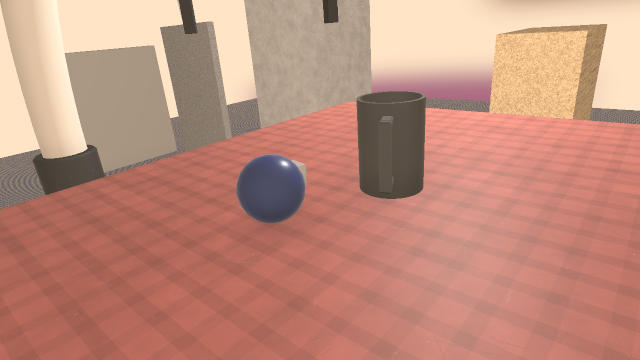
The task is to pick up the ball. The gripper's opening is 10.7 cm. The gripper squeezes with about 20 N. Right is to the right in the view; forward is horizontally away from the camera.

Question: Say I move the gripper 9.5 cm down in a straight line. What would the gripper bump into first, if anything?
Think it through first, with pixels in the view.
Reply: Path of the gripper's tip: (263, 28) to (276, 138)
Height above the table: 18.1 cm to 8.6 cm
Nothing is in the way.
Answer: Nothing
